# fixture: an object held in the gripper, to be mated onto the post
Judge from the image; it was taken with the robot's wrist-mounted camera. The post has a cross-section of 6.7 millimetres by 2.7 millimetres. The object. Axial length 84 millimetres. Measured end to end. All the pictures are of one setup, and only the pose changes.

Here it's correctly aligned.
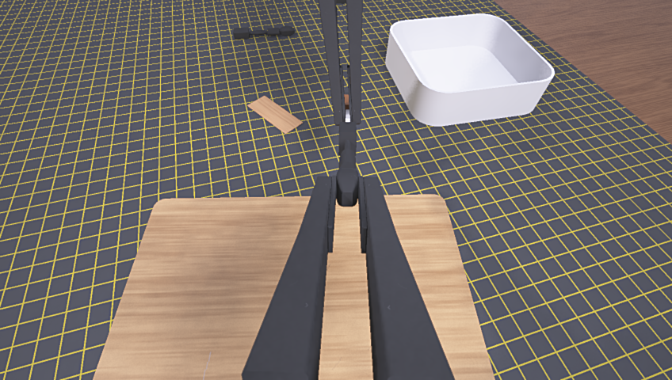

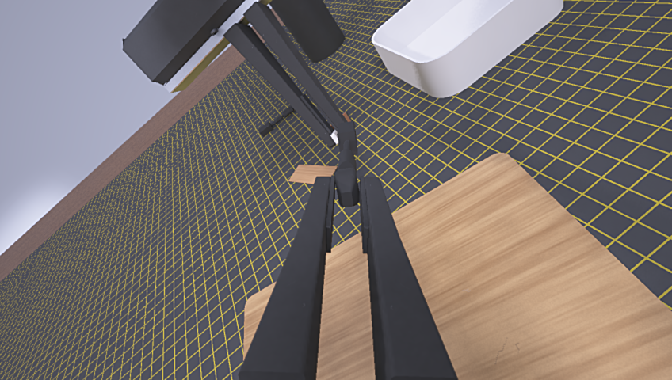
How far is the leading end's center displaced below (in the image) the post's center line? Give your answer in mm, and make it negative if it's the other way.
-4.7
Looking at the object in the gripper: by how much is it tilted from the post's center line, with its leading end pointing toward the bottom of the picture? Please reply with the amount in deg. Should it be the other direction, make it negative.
-7
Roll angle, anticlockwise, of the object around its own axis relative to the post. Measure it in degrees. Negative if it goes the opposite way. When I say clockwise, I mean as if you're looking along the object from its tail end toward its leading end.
-26
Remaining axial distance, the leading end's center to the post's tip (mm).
Can't tell exactly from nearly end-on: probably 0 to 6 mm. A look from the side would help.

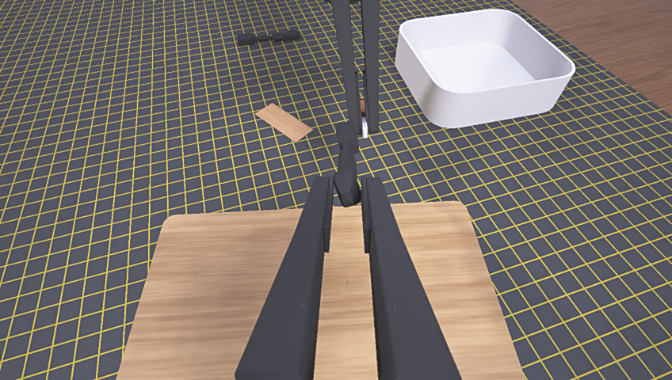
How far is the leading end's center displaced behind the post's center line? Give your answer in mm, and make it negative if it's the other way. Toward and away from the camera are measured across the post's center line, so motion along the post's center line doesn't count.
-2.2
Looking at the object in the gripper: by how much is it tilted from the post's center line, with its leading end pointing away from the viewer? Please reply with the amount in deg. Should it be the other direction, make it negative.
0
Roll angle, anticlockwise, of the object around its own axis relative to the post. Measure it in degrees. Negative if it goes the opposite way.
16
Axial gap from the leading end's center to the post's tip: 3.5 mm

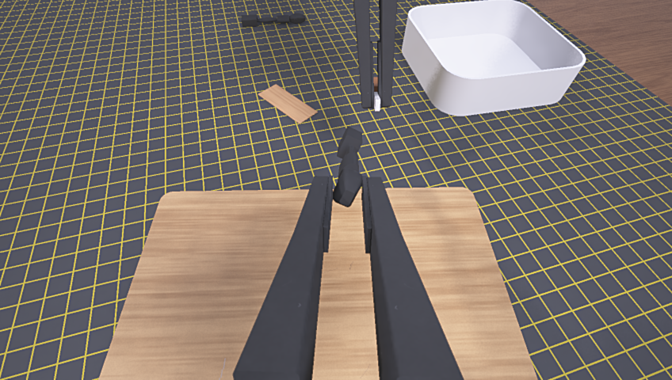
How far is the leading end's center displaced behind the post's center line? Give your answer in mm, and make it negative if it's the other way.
16.8
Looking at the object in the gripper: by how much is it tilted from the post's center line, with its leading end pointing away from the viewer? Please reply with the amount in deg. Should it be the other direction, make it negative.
3
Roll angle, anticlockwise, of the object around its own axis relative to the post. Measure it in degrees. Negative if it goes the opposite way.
-24
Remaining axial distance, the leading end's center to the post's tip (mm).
Can't tell exactly from nearly end-on: probably 0 to 6 mm. A look from the side would help.

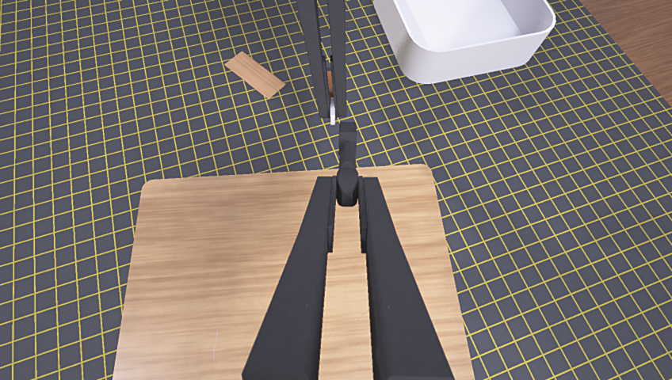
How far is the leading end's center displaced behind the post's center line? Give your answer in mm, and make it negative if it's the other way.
1.5
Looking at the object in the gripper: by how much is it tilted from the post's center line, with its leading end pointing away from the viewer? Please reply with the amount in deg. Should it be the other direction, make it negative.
15
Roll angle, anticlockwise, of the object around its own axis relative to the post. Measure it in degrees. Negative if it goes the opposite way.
-1
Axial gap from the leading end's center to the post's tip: 12.6 mm

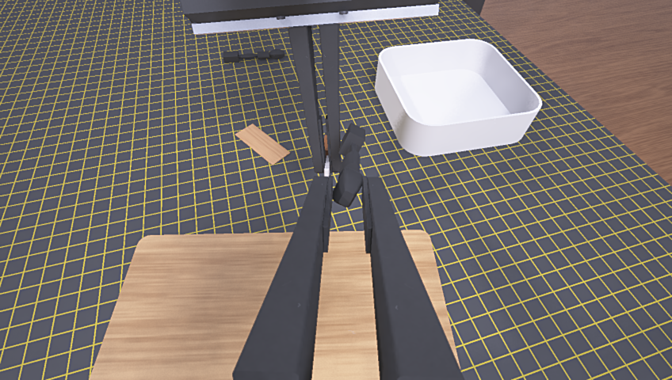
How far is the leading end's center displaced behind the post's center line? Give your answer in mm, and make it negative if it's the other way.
-28.2
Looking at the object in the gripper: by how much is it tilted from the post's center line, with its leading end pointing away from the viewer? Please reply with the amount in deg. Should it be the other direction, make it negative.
1
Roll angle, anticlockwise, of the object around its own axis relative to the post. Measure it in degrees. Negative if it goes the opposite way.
-26
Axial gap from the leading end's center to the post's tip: 3.0 mm
